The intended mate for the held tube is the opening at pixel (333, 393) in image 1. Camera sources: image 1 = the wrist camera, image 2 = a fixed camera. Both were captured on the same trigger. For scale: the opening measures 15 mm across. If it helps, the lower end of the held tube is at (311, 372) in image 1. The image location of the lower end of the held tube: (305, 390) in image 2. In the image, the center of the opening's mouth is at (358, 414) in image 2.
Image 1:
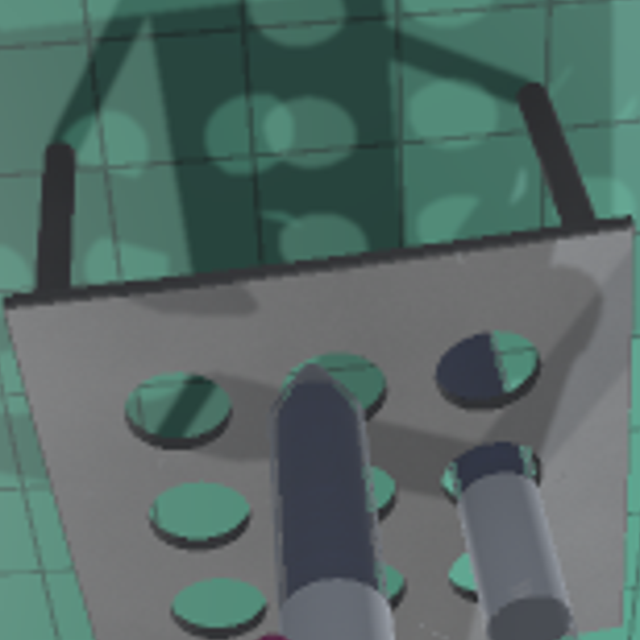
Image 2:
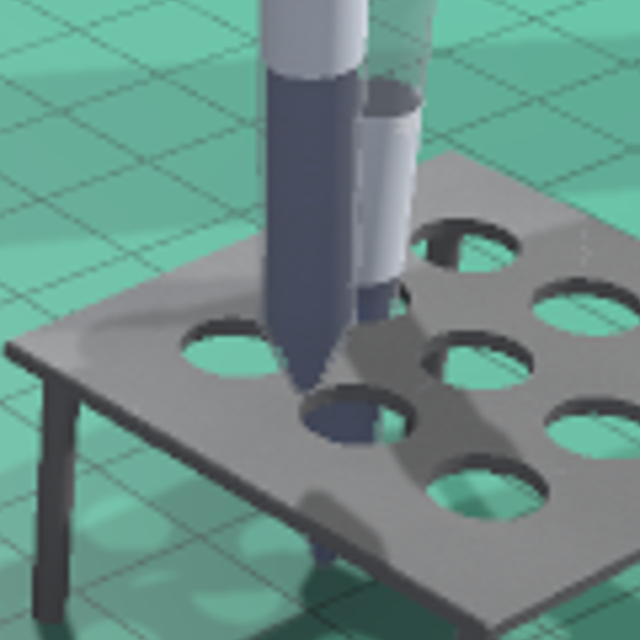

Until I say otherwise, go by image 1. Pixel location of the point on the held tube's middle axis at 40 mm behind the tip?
(330, 573)
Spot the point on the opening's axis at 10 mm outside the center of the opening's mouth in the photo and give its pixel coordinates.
(341, 442)
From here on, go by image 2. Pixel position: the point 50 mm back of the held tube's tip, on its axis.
(312, 32)
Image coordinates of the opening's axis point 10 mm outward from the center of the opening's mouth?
(366, 345)
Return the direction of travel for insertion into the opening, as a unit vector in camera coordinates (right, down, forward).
[0.01, 0.78, 0.62]
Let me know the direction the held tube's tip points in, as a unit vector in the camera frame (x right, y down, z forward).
[0.10, 0.71, 0.70]
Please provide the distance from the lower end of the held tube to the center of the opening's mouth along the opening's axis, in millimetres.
10.0 mm
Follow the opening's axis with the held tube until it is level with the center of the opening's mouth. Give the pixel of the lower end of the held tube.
(298, 459)
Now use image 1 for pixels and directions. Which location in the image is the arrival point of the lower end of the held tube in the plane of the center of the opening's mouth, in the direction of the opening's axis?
(304, 323)
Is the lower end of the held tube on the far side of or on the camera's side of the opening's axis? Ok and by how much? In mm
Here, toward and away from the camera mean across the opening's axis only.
camera's side, 13.5 mm
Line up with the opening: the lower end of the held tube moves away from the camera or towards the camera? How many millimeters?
away, 13.5 mm
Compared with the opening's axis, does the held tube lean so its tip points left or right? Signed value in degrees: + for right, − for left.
2
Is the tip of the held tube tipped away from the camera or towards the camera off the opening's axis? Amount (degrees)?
away, 8°
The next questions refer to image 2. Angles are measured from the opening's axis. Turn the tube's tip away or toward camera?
toward
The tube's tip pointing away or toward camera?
away
